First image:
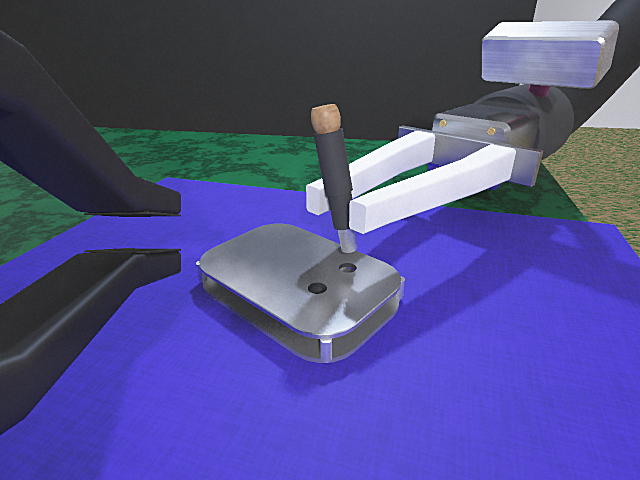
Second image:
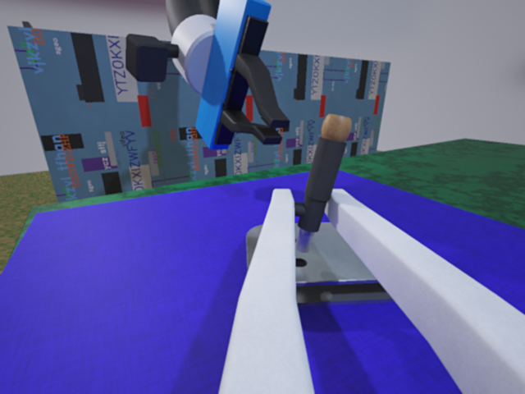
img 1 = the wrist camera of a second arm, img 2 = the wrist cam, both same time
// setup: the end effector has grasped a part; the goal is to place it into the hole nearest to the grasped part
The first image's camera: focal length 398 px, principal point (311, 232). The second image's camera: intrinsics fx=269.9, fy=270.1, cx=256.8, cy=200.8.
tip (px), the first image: (349, 249)
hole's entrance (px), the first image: (347, 267)
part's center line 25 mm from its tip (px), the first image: (341, 205)
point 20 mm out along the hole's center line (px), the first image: (348, 234)
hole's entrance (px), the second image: (298, 262)
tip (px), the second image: (301, 249)
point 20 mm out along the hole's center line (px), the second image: (300, 232)
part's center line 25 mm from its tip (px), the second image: (313, 208)
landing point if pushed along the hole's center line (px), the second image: (300, 264)
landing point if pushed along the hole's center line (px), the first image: (349, 265)
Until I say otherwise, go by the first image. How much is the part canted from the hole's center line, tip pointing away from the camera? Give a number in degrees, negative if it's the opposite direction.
-5
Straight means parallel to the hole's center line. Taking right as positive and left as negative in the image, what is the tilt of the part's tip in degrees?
11°
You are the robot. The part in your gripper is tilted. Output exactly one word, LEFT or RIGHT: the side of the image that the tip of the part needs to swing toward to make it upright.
LEFT
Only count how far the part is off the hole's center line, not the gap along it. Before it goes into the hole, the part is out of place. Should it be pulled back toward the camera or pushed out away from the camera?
Pulled back
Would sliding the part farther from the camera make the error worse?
Yes
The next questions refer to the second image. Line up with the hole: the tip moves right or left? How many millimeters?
1.1 mm left
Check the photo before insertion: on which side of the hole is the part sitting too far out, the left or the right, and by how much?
The right, 1.1 mm
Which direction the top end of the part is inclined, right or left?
It is inclined to the right.
